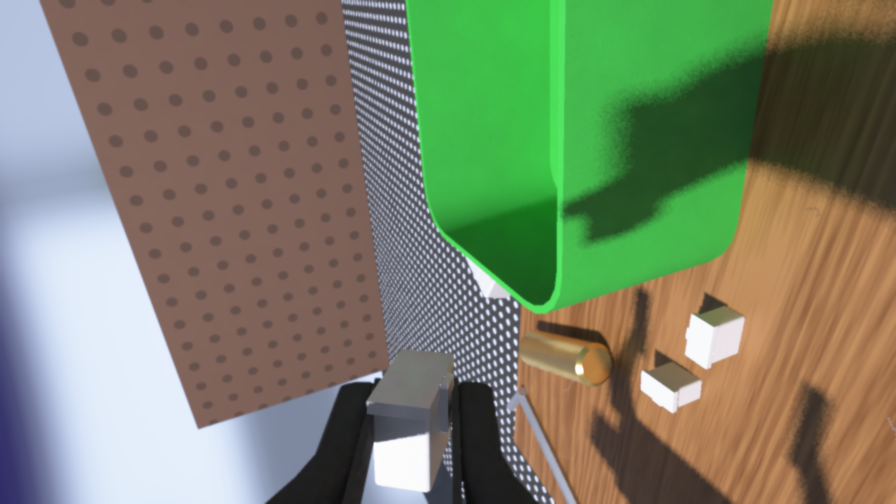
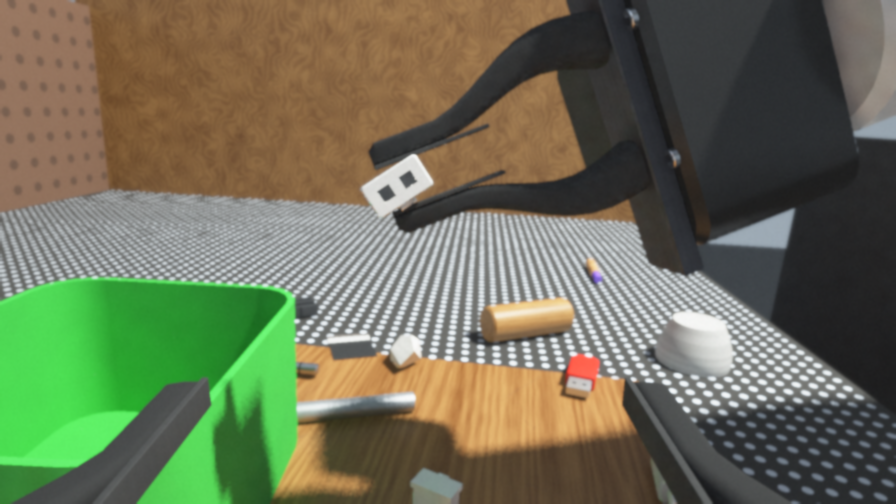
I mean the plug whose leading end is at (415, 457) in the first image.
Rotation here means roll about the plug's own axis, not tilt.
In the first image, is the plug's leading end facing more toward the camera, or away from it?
Away

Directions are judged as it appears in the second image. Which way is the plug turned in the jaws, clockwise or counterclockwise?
Counterclockwise
